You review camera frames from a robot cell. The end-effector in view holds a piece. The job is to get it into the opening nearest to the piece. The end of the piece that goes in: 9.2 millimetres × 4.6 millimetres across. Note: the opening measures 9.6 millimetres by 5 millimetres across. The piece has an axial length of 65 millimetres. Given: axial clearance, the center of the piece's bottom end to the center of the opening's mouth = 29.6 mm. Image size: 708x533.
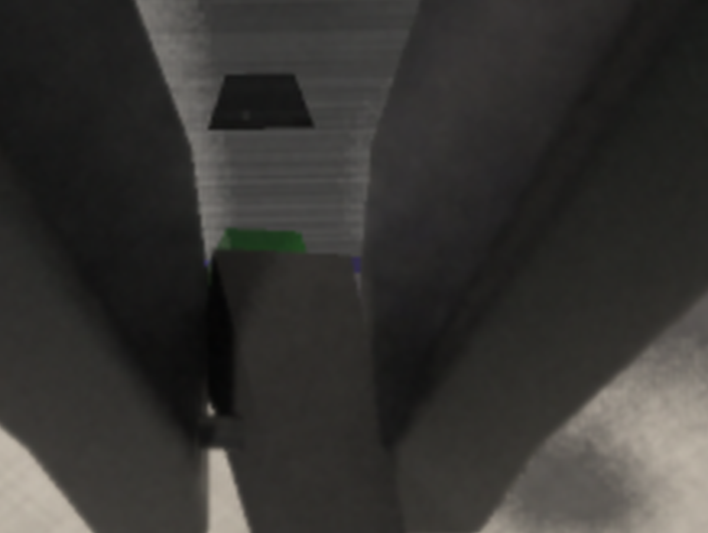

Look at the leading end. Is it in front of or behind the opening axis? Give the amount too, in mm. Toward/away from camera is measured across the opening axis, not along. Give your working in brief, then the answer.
Leading end at (259, 255), opening at (260, 101)
Gap along the axis ≈ 29.6 mm
Pushed straight in, it lands at (260, 101)
Its miss has a component of 0.0 px away from the viewer
Scale that way ≈ 10.57 px/mm
Offset = 0.0 / 10.57 = 0.0 mm
Answer: 0.0 mm

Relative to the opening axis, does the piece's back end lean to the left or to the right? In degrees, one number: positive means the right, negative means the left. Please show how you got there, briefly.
Leading end at (259, 255)
30 mm back along its center line: (317, 485)
If it were straight, that would be at (258, 485)
The difference has a component of 58.8 px to the right
At about 16.01 px/mm, that's 58.8 / 16.01 = 3.7 mm
Its back end leans asin(3.7 / 30) = 7° that way, so its leading end points to the left
Answer: 7

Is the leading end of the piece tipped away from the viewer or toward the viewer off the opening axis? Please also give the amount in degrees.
0 degrees

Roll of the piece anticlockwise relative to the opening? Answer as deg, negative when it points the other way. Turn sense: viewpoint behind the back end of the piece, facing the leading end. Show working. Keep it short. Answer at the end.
Across its leading end, its midline runs from (203, 252) to (315, 258)
Matched to the opening, that would run from (203, 260) to (315, 251)
So it's rolled about 8° clockwise
Answer: -8
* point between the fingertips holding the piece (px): (286, 397)
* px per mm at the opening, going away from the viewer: 10.6
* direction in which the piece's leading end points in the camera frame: [-0.13, -0.64, 0.76]
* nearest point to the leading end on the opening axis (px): (259, 255)
